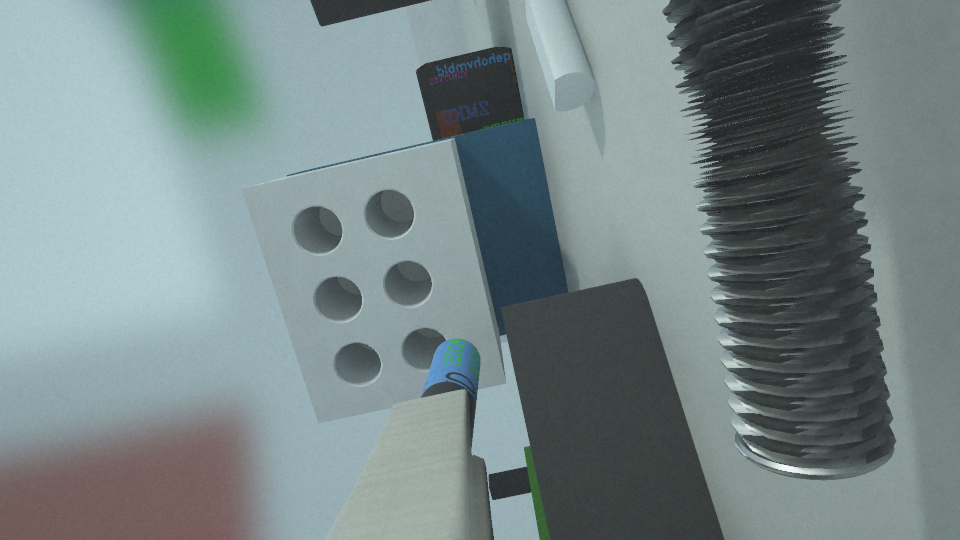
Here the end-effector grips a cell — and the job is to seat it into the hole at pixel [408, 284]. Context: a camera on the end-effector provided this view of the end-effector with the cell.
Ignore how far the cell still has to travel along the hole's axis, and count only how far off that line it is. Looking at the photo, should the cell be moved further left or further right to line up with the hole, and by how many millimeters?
Further left, 19.6 mm
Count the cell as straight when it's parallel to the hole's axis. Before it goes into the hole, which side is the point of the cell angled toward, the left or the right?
It's angled toward the right.
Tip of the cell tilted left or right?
Right
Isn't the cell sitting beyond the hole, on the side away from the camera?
Yes
